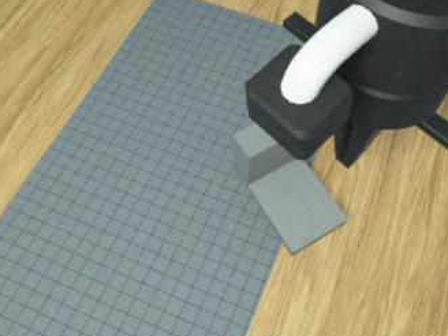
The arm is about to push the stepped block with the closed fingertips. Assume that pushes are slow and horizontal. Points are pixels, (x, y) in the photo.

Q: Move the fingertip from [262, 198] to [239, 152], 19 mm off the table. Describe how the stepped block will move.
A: It slides, and turns clockwise by about 45° (seen from above).
